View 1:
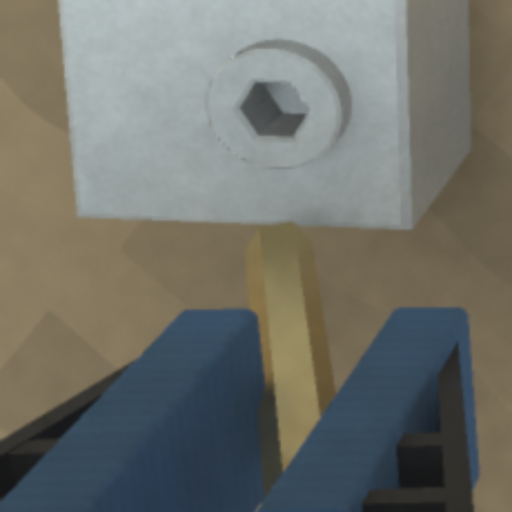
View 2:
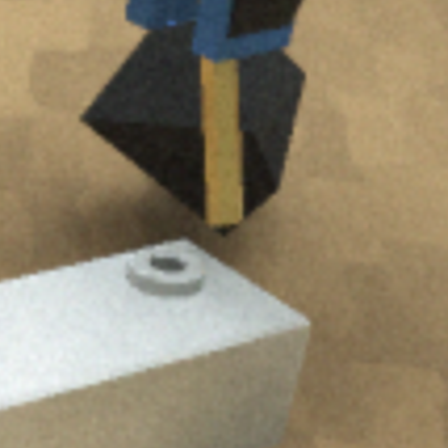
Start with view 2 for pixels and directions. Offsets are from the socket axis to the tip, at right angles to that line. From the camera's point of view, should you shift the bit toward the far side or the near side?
The near side
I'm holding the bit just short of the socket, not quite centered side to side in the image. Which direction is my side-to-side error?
Rightward.
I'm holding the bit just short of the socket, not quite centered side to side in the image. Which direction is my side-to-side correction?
Leftward.
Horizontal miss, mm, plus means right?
8.5 mm
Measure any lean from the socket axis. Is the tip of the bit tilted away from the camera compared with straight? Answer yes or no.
no
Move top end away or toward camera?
toward
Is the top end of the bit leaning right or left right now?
Left
